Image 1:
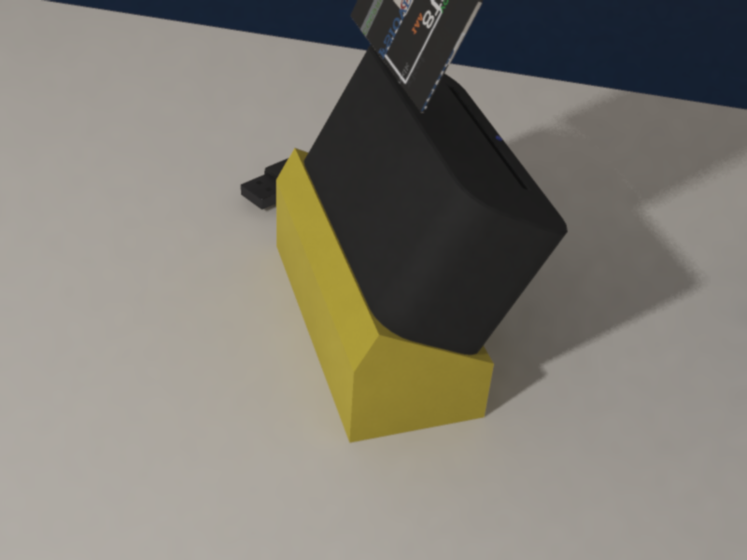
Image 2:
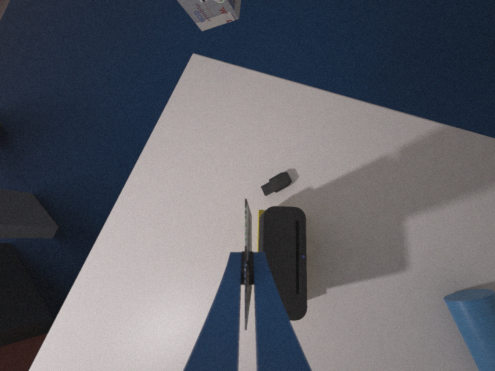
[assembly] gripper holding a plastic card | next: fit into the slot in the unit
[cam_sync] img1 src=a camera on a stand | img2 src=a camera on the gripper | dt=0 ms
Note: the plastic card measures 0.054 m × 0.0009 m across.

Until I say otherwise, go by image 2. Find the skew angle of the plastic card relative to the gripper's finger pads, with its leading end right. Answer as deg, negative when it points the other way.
2
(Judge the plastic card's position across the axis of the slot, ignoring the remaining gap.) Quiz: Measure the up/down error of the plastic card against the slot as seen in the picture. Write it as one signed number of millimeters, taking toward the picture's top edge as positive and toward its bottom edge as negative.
+4 mm
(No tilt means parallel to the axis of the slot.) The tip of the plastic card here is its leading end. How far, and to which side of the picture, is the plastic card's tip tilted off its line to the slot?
4° to the right
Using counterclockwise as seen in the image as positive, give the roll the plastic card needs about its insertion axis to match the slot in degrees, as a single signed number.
-2
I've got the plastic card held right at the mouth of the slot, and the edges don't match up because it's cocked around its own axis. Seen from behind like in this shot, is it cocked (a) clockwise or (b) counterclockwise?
b
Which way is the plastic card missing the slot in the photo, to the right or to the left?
It's missing it to the left.
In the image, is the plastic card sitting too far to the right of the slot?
No
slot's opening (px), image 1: [486, 133]
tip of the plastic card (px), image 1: [383, 61]
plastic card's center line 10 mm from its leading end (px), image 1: [401, 26]
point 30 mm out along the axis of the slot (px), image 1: [548, 39]
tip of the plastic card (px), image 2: [251, 251]
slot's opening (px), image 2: [297, 256]
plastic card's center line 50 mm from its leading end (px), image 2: [248, 255]
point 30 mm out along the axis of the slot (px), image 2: [307, 259]
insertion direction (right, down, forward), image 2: [-0.03, 0.20, 0.98]
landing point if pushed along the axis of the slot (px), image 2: [250, 250]
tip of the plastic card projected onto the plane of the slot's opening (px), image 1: [371, 82]
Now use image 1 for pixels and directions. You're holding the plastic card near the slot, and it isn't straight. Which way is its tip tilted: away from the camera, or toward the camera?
away
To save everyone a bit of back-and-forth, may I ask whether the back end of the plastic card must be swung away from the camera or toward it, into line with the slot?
Away
